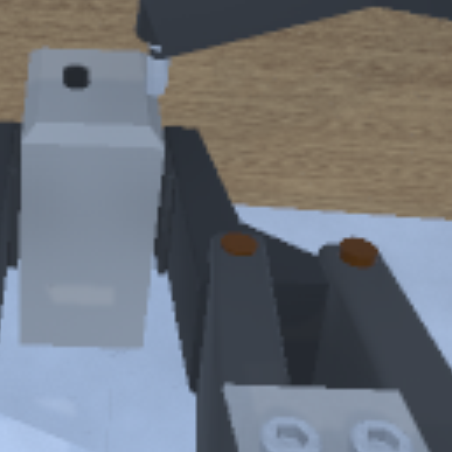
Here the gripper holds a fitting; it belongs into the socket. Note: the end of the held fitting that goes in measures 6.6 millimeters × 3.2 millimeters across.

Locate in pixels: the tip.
(156,86)
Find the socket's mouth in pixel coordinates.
(76,76)
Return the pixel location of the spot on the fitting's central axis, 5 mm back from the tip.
(158,60)
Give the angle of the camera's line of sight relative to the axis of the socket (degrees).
59
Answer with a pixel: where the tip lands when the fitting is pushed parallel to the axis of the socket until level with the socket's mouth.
(156,87)
